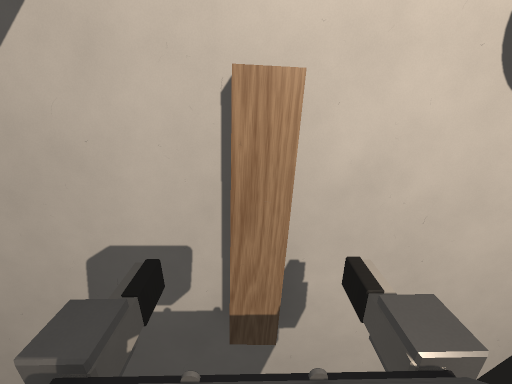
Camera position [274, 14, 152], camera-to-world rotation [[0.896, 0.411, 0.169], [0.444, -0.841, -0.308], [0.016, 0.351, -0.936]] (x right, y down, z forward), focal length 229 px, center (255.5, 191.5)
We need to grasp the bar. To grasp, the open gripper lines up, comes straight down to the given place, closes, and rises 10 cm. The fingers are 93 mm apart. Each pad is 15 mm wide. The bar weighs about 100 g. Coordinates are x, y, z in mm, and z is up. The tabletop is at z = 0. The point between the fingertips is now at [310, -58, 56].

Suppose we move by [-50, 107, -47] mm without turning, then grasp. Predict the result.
The fingers miss it, and close on air.

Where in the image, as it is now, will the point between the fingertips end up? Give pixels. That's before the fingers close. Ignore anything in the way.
[256, 29]

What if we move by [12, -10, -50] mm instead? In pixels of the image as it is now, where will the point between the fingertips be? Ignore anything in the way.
[261, 241]

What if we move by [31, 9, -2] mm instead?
[312, 276]

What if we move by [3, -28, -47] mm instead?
[239, 257]
